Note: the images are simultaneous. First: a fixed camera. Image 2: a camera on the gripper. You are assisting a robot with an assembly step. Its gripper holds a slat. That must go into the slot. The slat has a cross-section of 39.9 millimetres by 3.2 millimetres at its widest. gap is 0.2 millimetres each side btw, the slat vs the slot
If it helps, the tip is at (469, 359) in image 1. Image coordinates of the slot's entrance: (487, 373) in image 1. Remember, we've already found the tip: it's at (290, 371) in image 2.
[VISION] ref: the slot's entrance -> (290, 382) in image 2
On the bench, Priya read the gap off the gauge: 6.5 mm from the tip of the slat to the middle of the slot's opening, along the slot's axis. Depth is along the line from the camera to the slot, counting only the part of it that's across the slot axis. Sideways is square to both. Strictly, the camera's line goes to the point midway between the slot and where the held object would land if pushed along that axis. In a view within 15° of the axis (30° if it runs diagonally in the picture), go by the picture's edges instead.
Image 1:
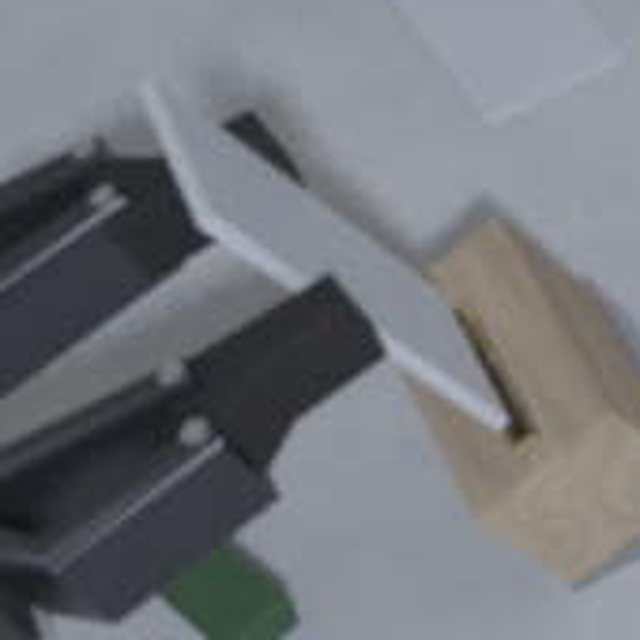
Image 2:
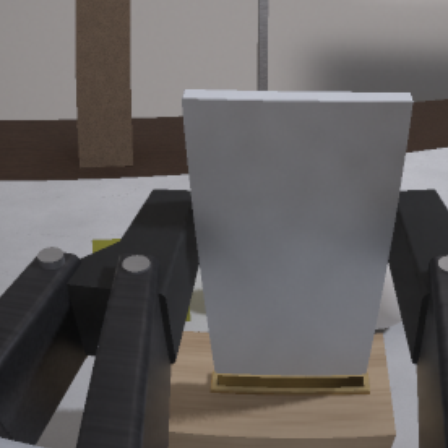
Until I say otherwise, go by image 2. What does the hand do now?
It's lined up and straight, so guide it straight in.
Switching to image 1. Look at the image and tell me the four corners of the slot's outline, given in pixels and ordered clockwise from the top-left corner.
(447, 315), (460, 305), (529, 433), (515, 444)
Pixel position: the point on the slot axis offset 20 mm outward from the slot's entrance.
(429, 331)
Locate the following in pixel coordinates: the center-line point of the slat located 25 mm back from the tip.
(394, 306)
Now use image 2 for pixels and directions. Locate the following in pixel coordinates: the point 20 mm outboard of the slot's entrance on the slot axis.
(291, 344)
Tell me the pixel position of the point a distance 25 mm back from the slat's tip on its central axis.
(292, 318)
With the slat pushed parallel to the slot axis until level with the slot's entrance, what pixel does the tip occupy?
(290, 382)
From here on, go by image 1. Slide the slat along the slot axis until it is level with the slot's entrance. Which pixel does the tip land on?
(487, 372)
